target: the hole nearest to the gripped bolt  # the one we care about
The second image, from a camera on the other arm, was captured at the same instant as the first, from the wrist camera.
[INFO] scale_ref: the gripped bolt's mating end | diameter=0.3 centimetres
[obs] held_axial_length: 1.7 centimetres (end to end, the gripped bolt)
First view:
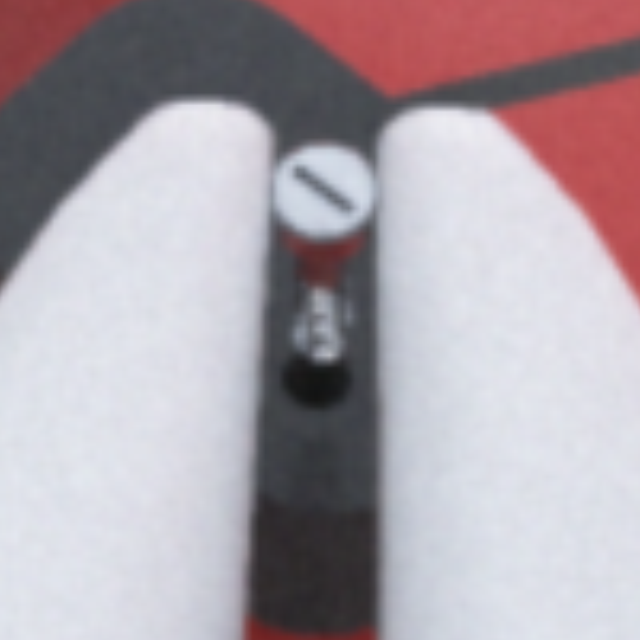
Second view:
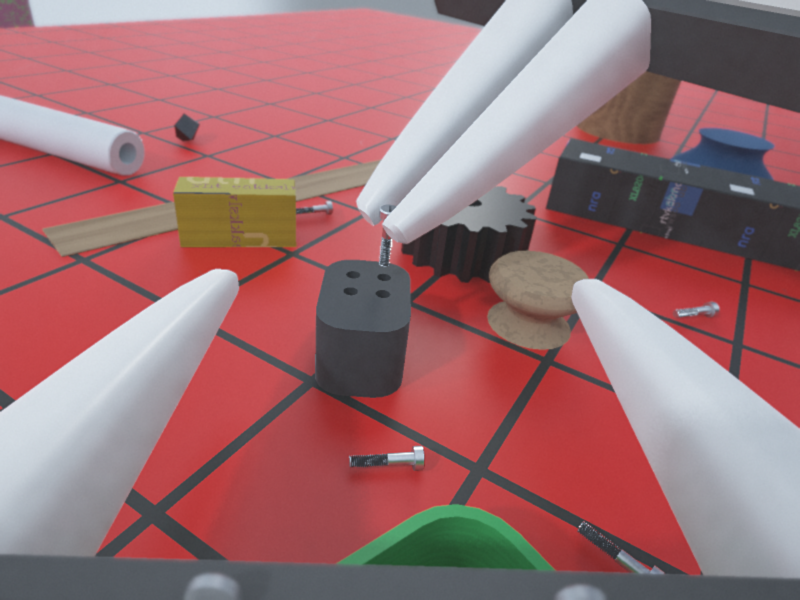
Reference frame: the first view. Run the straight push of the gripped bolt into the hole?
Yes. It's lined up and straight, so slide it straight in.
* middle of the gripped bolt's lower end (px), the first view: (320, 337)
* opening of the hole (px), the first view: (316, 378)
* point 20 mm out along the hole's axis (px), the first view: (332, 216)
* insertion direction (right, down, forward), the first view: [-0.03, 0.47, 0.88]
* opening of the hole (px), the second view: (383, 277)
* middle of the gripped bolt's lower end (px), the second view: (383, 264)
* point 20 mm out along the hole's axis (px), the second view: (389, 214)
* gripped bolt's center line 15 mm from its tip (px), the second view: (389, 216)
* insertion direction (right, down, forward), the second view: [-0.10, 0.83, 0.55]
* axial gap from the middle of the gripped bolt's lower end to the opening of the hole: 4.5 mm
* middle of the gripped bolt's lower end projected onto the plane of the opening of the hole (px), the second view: (382, 277)
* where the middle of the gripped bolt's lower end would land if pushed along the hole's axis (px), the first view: (317, 371)
